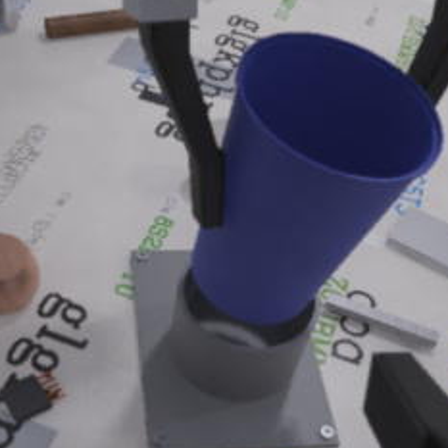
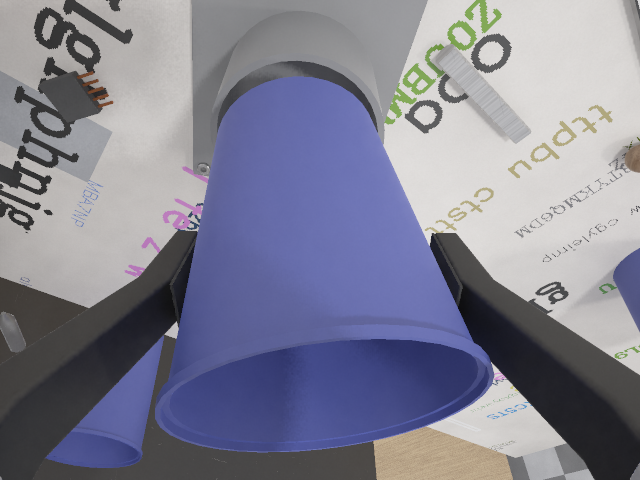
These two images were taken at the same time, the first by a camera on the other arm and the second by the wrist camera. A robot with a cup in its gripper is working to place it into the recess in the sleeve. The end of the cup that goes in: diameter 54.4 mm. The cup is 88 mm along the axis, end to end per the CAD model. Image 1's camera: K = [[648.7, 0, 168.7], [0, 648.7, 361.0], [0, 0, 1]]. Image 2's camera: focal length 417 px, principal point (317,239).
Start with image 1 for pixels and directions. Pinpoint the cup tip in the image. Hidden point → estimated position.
(251,272)
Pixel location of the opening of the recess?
(249,293)
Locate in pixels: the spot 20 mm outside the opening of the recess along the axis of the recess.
(258,262)
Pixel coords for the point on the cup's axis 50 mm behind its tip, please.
(296,187)
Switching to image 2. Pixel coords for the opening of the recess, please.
(297,140)
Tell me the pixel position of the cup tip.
(296,149)
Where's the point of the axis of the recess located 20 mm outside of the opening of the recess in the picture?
(295,173)
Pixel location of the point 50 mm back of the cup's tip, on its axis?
(310,266)
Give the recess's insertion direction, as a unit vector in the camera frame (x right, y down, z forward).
[0.00, -0.72, 0.70]
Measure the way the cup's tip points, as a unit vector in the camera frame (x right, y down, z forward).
[-0.11, -0.78, 0.62]
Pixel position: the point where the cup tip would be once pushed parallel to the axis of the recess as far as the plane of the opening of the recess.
(298,133)
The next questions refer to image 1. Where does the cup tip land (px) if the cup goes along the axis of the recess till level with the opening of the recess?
(247,287)
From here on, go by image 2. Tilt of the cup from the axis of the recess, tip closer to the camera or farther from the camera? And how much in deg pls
Closer, 5 deg
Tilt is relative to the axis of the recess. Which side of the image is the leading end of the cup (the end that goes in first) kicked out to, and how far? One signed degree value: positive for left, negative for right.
7°
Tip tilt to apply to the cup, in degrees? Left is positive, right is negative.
-7°
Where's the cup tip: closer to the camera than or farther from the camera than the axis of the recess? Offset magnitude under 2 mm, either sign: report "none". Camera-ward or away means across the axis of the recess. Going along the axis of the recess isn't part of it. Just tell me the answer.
Closer
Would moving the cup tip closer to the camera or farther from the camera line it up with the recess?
Farther
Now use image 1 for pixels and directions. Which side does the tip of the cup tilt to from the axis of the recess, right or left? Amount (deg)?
Left, 8 deg
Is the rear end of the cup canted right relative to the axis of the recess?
Yes
